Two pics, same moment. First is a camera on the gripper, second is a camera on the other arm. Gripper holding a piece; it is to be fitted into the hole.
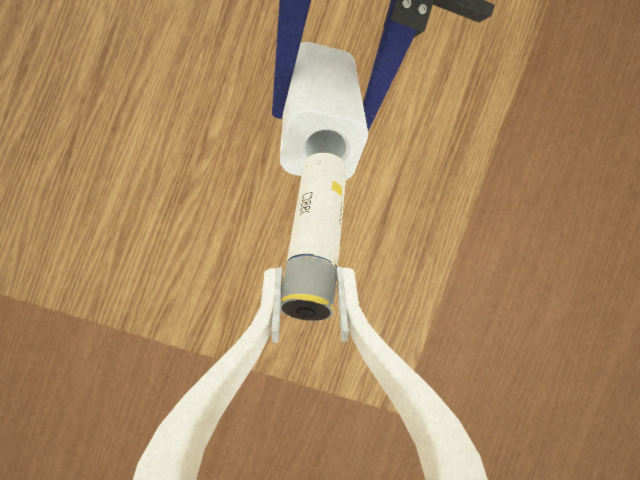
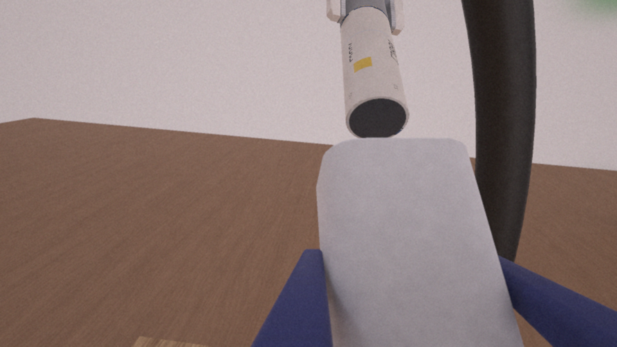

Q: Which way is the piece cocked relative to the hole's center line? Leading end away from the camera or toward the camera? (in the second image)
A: toward

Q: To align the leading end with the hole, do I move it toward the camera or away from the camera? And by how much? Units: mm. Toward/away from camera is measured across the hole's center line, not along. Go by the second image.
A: away, 1.1 mm

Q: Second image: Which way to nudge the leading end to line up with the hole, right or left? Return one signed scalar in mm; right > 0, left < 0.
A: -1.6

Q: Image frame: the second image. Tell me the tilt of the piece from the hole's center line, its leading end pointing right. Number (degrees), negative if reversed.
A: -1

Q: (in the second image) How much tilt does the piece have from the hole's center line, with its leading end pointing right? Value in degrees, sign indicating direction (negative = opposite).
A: -1

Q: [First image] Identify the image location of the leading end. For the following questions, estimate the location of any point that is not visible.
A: (325, 167)

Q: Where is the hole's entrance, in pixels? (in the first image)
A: (325, 150)

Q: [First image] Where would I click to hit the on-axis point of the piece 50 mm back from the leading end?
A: (311, 271)

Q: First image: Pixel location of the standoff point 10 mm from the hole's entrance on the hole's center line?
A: (326, 163)

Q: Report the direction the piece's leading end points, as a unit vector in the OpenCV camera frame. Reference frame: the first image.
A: [0.11, -0.83, 0.54]

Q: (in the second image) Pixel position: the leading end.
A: (377, 120)

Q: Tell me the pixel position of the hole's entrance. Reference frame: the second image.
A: (379, 170)

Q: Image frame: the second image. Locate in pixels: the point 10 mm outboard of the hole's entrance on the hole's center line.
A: (374, 139)

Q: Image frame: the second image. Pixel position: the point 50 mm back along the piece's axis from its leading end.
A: (364, 28)

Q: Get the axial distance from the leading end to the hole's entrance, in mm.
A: 15.4 mm

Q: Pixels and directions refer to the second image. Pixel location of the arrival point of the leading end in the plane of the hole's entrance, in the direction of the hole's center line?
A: (384, 167)

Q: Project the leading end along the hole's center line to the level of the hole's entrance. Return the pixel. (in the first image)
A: (324, 146)
